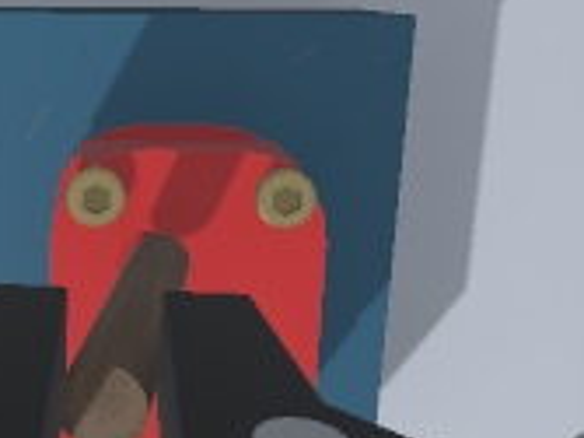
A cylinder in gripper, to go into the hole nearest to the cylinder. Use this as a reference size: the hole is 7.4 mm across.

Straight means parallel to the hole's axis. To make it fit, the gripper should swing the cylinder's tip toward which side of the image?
Left
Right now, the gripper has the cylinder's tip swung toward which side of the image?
Right
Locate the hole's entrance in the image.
[147, 260]
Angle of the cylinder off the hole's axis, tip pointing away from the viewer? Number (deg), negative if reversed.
5
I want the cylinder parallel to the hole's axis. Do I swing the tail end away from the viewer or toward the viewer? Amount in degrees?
5 degrees away
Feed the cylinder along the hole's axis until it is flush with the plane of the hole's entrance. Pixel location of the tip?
[157, 252]
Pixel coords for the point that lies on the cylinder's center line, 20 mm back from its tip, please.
[136, 320]
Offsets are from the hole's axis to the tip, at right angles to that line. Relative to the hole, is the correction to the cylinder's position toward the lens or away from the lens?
Away from the lens
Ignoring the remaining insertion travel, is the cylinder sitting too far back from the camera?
No.
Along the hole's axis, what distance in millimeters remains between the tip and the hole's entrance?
4 mm
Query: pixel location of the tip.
[159, 262]
